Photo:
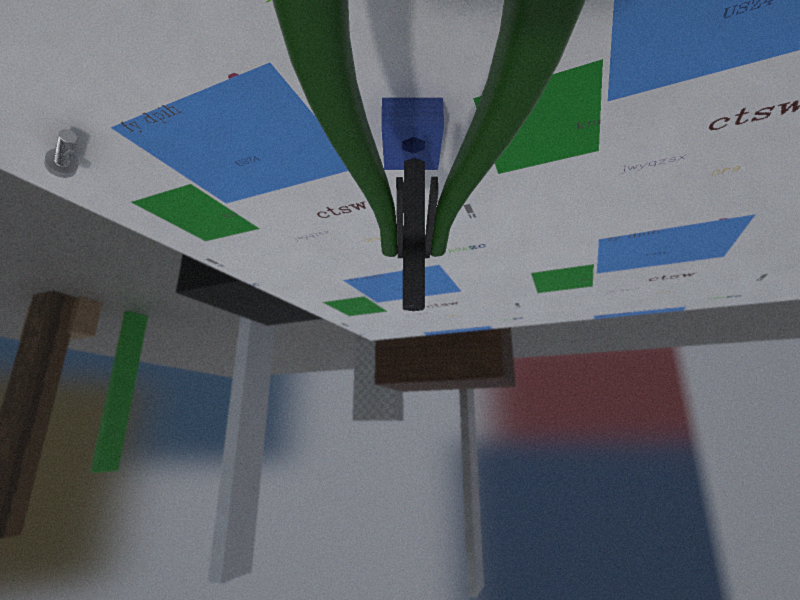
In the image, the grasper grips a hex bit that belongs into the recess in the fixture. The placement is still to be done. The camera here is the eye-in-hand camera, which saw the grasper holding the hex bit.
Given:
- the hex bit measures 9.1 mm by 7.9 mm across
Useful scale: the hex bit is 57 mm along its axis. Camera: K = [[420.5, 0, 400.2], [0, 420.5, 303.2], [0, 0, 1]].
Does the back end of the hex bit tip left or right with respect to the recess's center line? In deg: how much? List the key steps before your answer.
Tip at [414, 163]
50 mm back along its center line: [413, 290]
If it were straight, that would be at [415, 286]
The difference has a component of 2.0 px left
At about 2.87 px/mm, that's 2.0 / 2.87 = 0.7 mm
Its back end leans asin(0.7 / 50) = 1° that way, so its tip points right
So: Left, 1°
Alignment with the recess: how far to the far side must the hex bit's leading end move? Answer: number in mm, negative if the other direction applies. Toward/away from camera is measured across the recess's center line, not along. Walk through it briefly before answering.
Tip at [414, 163], recess at [413, 146]
Gap along the axis ≈ 7.9 mm
Pushed straight in, it lands at [414, 146]
Its miss has a component of 0.3 px to the near side
Scale that way ≈ 1.72 px/mm
Offset = 0.3 / 1.72 = 0.2 mm
So: +0.2
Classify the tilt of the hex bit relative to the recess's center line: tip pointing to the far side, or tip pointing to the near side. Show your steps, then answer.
Tip at [414, 163]
50 mm back along its center line: [413, 290]
If it were straight, that would be at [415, 286]
The difference has a component of 4.0 px to the far side
At about 0.98 px/mm, that's 4.0 / 0.98 = 4.1 mm
Its back end leans asin(4.1 / 50) = 5° that way, so its tip points to the near side
So: Near side
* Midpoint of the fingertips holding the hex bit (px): [413, 252]
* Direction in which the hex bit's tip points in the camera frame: [0.01, -0.97, 0.23]
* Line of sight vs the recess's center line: 52°
